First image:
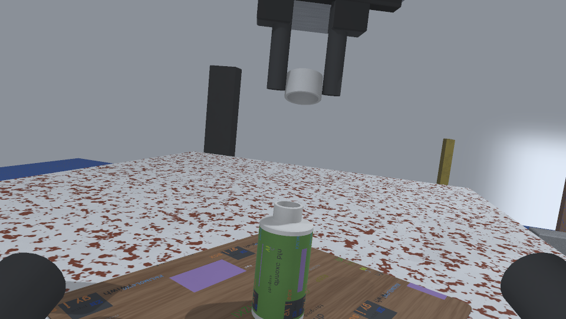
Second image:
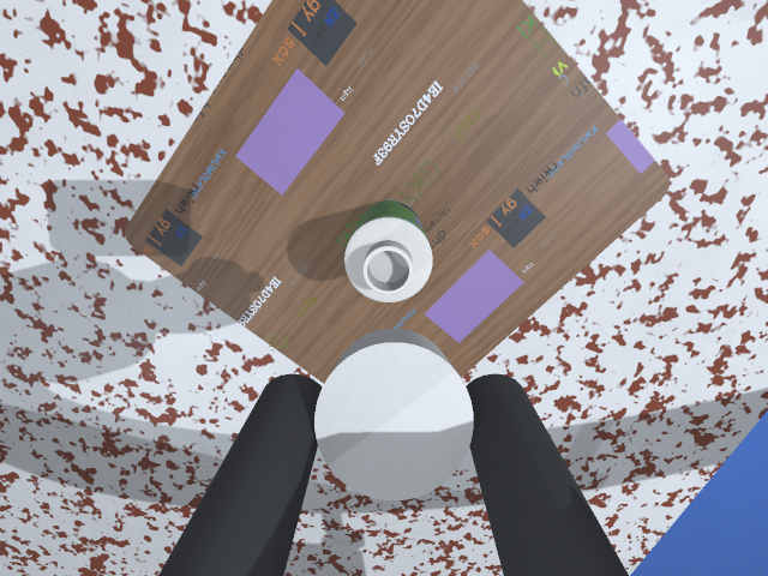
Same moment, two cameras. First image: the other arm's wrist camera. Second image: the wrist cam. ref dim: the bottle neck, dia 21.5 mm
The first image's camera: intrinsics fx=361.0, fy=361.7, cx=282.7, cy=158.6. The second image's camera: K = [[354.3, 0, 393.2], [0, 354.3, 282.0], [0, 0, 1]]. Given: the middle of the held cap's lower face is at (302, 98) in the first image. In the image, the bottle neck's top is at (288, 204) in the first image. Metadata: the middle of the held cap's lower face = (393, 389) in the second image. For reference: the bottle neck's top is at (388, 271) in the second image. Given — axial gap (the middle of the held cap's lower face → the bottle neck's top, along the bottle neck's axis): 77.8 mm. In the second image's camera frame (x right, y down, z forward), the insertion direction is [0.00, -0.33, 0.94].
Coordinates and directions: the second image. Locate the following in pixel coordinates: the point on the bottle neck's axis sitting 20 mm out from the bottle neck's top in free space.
(387, 287)

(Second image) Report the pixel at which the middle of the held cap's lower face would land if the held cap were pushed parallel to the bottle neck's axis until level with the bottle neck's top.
(393, 275)

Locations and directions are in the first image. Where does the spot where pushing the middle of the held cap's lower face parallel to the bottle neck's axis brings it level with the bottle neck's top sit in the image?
(291, 205)

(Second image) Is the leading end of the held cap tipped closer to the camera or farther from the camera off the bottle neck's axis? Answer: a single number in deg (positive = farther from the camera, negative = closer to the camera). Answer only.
18.8

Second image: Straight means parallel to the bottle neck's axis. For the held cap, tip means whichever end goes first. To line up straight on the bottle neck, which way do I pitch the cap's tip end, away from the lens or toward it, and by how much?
Toward the lens, 18.8°

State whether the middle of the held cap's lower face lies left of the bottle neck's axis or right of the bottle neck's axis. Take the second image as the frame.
Right

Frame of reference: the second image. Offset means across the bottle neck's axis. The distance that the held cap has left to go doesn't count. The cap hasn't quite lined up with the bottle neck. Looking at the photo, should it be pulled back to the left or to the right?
It should be pulled back to the left.

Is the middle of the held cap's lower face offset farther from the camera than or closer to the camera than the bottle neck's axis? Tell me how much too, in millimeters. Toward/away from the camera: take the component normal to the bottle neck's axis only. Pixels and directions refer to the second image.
Farther, 1.8 mm

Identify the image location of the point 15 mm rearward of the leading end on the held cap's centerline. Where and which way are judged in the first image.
(304, 78)

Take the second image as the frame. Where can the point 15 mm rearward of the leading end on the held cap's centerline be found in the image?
(394, 417)

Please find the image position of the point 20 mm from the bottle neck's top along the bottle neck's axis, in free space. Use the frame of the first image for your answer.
(291, 177)

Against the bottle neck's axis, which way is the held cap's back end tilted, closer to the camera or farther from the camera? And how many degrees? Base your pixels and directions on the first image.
Farther, 18.8°

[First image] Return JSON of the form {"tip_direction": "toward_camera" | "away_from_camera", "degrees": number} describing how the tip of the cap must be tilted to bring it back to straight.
{"tip_direction": "away_from_camera", "degrees": 18.8}

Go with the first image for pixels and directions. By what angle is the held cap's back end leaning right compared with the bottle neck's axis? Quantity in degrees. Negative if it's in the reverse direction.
-1.3

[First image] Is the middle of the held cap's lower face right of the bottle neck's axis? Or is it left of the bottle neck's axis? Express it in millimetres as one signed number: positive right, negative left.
2.4

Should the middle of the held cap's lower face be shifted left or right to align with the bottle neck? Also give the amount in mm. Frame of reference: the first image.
Left, 2.4 mm
